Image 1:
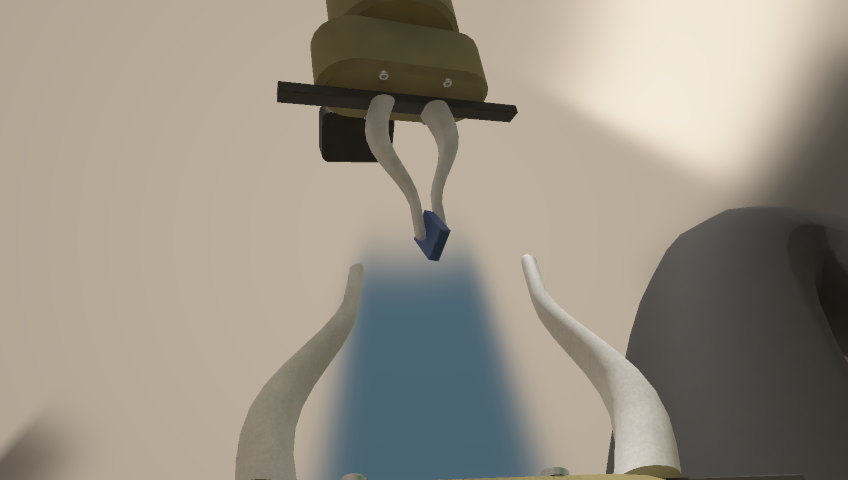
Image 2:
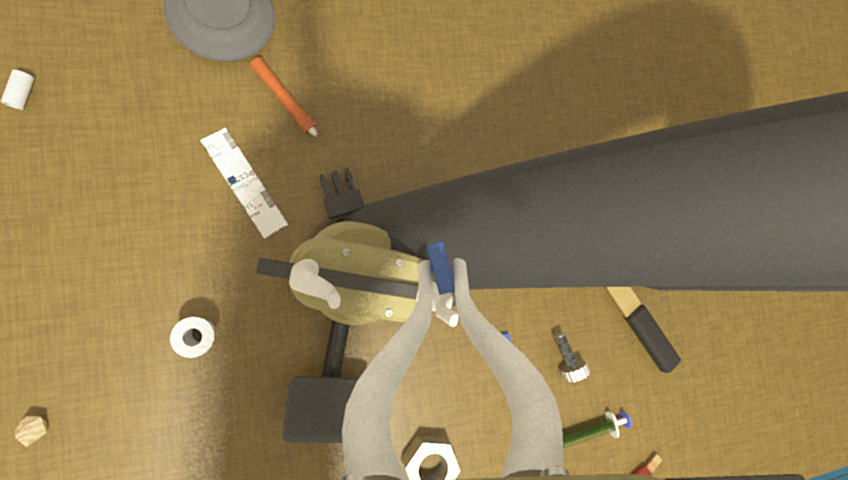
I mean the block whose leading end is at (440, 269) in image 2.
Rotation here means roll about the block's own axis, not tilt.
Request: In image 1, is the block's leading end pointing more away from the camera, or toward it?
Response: Toward
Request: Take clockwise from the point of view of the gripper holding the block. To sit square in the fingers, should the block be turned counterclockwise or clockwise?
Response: Clockwise
